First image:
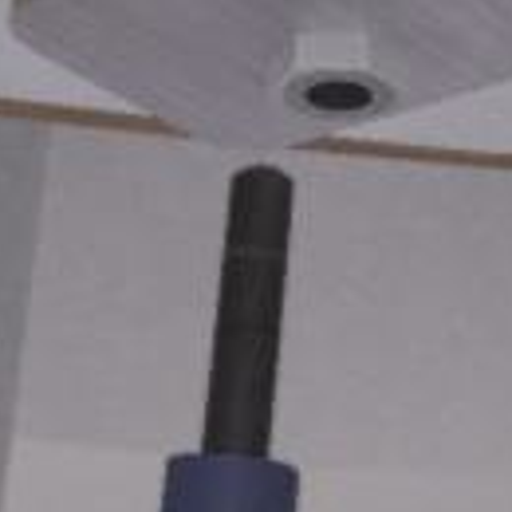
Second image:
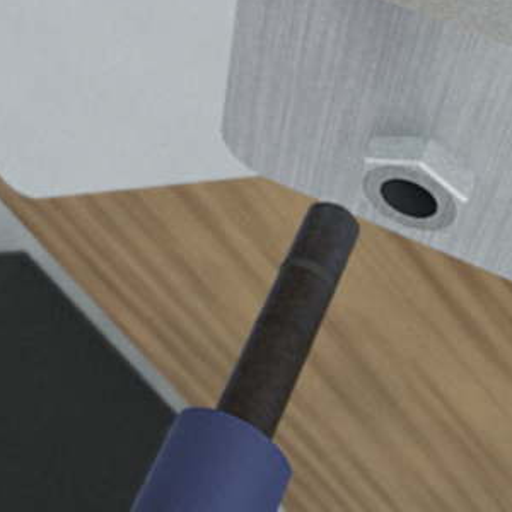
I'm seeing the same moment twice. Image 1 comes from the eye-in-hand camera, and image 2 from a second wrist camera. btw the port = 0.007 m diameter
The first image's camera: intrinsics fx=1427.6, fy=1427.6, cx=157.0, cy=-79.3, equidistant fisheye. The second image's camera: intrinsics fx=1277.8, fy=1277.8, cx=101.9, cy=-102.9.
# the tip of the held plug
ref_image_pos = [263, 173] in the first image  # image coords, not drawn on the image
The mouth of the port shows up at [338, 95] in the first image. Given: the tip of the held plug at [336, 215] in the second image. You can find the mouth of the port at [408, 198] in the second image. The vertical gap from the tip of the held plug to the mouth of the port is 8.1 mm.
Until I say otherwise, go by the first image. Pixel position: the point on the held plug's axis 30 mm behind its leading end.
[233, 468]
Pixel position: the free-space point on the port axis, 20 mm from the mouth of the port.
[331, 284]
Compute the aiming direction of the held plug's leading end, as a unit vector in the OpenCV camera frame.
[0.12, -0.82, 0.56]
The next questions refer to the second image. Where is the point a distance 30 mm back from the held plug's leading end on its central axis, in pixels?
[232, 447]
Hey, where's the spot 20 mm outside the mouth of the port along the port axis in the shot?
[353, 342]
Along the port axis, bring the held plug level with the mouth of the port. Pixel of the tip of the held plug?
[359, 161]
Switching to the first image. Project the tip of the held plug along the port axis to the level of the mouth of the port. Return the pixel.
[267, 100]
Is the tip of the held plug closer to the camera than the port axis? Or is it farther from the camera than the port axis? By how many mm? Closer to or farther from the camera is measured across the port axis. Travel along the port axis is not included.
Farther, 1.7 mm
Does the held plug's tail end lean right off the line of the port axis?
No
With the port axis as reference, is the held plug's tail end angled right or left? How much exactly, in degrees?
Left, 2°
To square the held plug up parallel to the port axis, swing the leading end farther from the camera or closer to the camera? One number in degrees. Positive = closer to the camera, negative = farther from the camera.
1
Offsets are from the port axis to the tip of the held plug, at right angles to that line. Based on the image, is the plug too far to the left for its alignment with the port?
Yes
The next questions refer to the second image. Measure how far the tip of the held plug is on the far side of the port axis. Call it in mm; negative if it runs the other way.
-2.9
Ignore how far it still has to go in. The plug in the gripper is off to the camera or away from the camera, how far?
To the camera, 2.9 mm.
